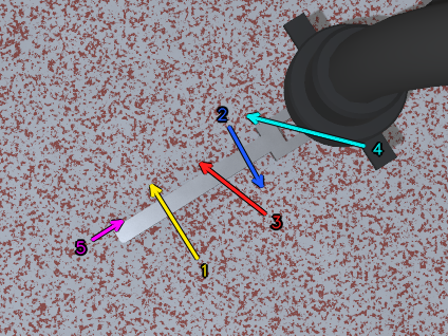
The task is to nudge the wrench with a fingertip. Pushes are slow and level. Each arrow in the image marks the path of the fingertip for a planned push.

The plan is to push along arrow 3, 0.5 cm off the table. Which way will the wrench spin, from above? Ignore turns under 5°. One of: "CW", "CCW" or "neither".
neither
